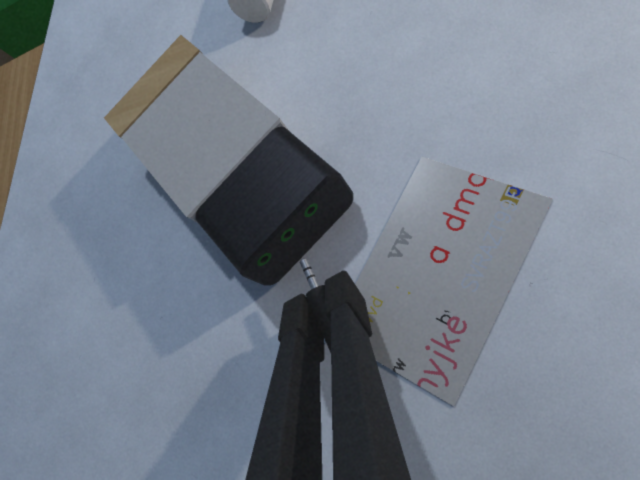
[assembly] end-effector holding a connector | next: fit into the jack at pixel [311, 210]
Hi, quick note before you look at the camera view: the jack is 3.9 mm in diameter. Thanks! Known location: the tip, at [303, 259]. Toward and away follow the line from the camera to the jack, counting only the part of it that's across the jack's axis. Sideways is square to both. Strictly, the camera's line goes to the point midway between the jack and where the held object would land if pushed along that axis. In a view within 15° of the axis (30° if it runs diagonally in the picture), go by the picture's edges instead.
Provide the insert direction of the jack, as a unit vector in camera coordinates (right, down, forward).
[-0.64, -0.63, 0.45]
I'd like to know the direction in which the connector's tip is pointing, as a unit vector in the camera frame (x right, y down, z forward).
[-0.39, -0.83, 0.39]
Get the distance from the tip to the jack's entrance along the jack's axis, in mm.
9.4
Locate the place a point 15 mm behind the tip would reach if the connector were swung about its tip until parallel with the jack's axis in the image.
[327, 285]
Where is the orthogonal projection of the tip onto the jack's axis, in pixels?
[326, 224]
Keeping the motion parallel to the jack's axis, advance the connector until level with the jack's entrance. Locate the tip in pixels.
[288, 245]
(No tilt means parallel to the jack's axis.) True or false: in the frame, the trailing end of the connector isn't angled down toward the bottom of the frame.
False
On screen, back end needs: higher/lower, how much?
Higher, 19°
